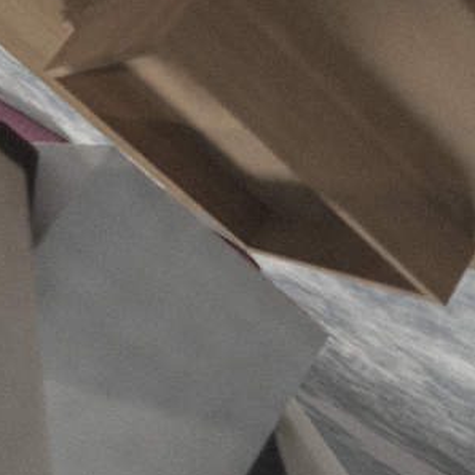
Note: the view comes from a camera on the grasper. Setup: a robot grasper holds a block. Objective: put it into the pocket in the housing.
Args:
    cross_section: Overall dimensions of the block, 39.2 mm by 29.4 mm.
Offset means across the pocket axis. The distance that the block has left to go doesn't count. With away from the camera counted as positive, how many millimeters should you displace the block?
-3 mm
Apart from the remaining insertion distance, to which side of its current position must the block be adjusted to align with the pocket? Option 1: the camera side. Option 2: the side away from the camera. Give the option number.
1
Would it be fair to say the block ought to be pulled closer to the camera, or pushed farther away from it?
pulled
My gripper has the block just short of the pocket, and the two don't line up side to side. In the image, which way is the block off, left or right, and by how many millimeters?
Left, 1 mm
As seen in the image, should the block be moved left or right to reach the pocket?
Right
